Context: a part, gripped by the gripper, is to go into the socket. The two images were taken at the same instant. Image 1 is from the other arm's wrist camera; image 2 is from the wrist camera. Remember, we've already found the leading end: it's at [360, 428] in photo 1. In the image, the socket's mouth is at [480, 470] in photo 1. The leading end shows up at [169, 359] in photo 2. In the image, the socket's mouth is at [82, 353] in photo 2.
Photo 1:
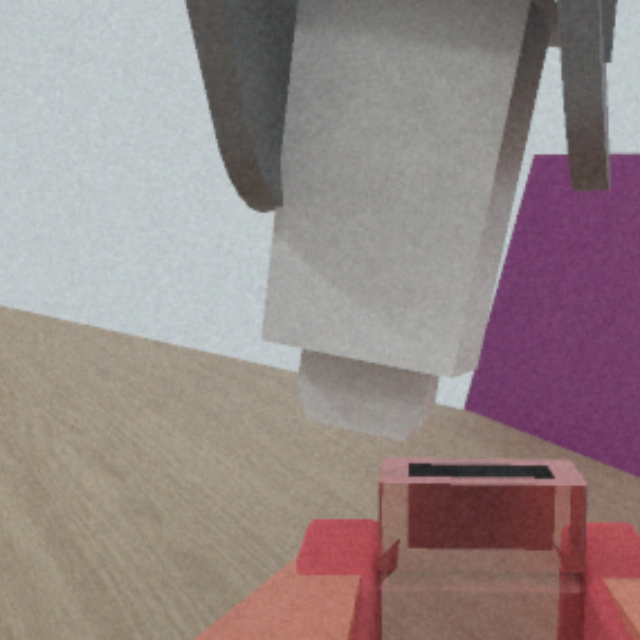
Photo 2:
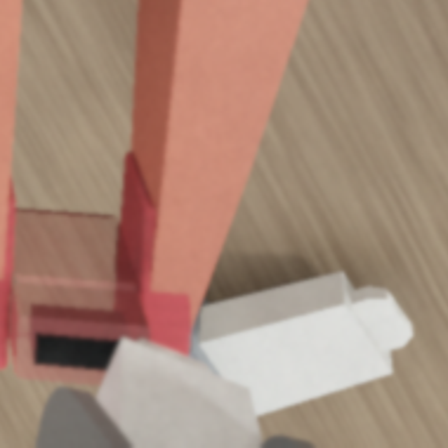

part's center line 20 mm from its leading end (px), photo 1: [406, 153]
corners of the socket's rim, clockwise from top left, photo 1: [408, 463], [547, 465], [555, 478], [408, 476]
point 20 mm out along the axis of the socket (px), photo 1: [486, 205]
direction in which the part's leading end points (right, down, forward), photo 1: [-0.17, 0.98, 0.08]
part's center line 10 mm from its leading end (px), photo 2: [174, 420]
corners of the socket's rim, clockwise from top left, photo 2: [35, 332], [131, 340], [128, 373], [33, 364]
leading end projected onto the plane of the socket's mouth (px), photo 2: [162, 337]
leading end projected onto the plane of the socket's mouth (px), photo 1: [359, 478]
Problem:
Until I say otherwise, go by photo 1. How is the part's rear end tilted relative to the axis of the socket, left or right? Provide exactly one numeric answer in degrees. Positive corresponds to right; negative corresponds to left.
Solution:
9
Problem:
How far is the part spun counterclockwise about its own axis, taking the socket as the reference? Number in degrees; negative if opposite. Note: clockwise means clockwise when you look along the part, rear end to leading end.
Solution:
-15
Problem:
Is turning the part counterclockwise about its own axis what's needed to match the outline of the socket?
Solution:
yes
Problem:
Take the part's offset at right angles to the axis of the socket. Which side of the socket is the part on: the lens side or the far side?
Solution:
the lens side
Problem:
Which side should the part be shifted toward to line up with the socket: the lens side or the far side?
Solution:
the far side
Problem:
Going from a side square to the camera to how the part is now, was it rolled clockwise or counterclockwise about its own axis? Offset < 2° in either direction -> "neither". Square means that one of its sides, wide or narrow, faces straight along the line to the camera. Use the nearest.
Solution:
clockwise
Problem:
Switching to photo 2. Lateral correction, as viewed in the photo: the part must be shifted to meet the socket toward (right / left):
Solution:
Left
